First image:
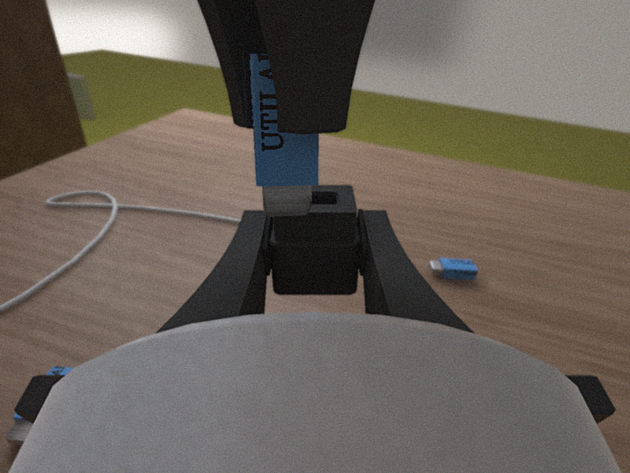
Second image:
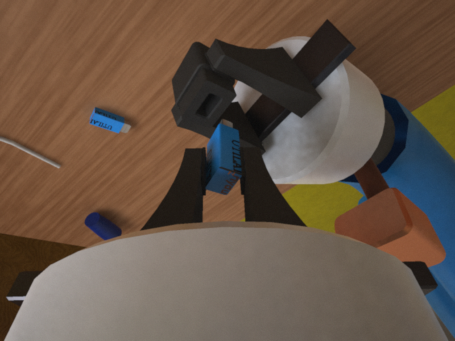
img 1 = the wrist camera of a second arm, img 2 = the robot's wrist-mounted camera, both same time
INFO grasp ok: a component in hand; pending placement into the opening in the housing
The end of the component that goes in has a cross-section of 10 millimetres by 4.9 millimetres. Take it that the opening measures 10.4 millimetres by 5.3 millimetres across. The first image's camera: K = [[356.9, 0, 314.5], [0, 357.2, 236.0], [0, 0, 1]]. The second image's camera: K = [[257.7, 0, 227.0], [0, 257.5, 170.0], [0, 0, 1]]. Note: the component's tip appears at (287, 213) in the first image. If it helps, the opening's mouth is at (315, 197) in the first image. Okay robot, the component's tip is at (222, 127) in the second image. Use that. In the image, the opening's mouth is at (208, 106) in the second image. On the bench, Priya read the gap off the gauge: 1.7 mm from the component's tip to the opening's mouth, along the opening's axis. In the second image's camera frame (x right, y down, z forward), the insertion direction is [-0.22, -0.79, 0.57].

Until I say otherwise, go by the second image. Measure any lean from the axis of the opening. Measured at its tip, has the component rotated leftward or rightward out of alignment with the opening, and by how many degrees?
Rightward, 9°
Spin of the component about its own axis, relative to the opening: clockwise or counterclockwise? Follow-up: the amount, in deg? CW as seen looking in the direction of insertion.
counterclockwise, 8 degrees
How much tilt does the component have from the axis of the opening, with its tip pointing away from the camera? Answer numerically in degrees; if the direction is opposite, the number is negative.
+10
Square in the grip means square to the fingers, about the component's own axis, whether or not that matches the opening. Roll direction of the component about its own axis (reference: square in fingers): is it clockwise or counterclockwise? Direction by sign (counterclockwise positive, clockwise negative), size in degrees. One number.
-26
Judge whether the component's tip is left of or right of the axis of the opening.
right
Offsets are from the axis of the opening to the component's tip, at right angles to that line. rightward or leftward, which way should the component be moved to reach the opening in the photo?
leftward
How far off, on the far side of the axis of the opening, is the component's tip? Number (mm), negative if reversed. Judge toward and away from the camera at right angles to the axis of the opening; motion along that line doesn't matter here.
+11.4
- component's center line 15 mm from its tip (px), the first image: (285, 140)
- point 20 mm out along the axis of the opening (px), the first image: (315, 111)
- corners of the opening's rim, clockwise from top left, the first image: (293, 192), (336, 192), (337, 203), (292, 203)
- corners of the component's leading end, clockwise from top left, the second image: (222, 118), (231, 122), (222, 136), (213, 133)
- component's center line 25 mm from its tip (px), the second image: (223, 171)
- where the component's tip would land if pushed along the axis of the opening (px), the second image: (221, 125)
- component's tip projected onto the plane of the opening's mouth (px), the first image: (287, 220)
